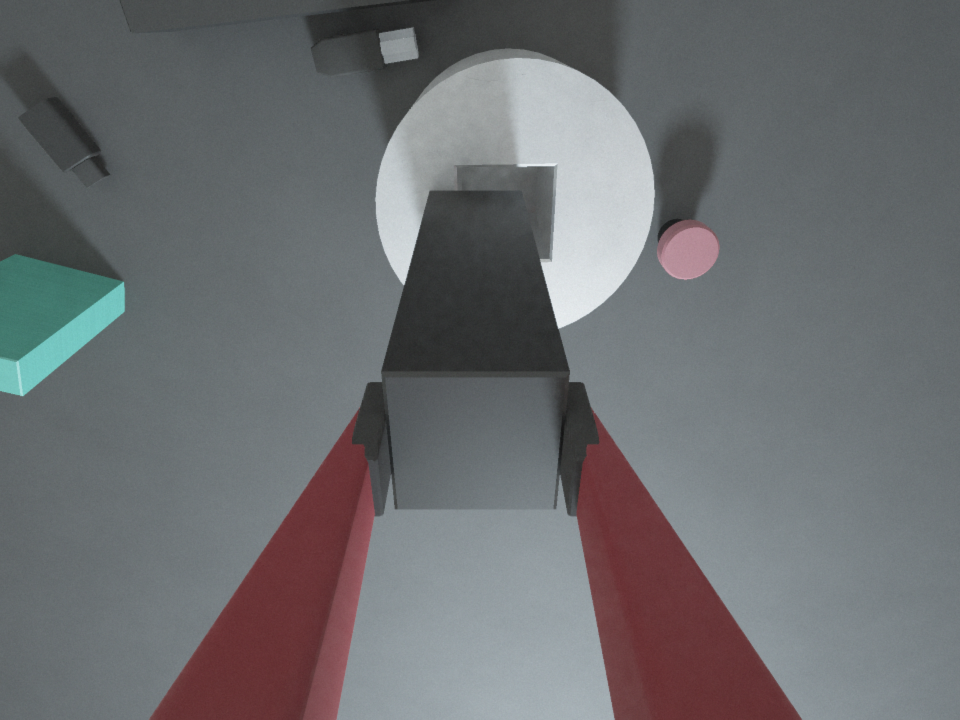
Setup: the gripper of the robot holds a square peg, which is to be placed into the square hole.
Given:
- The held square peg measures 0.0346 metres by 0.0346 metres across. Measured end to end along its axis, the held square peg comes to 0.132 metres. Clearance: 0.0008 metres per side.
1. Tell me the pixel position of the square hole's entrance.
(505, 215)
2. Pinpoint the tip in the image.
(475, 234)
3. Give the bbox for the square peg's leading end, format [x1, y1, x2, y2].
[431, 191, 519, 274]
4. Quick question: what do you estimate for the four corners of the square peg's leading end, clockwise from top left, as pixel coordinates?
(431, 191), (519, 191), (516, 274), (435, 274)
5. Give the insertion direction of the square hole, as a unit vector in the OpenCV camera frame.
[0.00, -0.52, 0.86]
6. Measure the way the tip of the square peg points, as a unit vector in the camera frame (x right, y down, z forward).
[0.00, -0.52, 0.86]
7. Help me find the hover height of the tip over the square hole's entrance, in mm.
0.2 mm
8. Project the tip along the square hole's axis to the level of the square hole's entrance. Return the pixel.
(475, 234)
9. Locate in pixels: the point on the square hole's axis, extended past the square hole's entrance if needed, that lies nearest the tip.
(505, 215)
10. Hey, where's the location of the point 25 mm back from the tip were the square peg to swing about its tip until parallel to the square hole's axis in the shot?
(475, 256)
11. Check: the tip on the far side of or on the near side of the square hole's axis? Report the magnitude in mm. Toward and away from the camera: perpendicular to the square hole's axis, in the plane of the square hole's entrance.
Far side, 6.4 mm
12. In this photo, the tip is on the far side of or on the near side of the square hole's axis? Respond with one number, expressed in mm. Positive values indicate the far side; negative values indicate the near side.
+6.4
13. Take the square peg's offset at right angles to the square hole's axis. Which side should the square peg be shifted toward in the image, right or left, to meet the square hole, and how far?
Right, 12.0 mm
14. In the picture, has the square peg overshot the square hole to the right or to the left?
It has overshot to the left.
